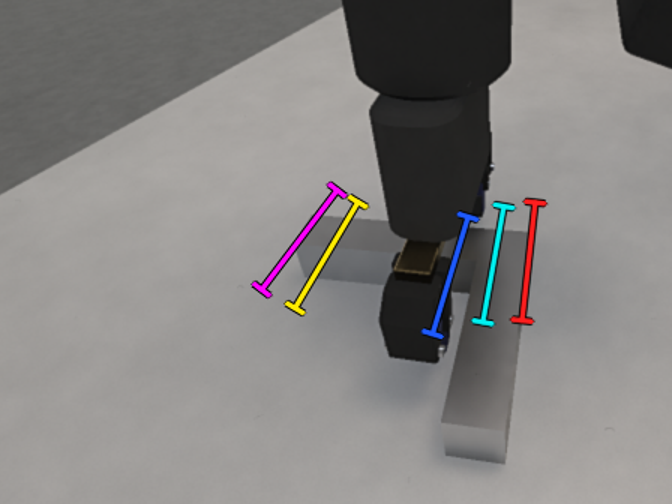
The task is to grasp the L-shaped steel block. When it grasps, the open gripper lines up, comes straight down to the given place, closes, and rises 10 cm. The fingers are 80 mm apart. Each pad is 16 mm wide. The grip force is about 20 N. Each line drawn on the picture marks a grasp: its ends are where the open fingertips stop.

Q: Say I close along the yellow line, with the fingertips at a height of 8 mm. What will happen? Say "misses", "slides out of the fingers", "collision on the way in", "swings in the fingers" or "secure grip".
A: swings in the fingers
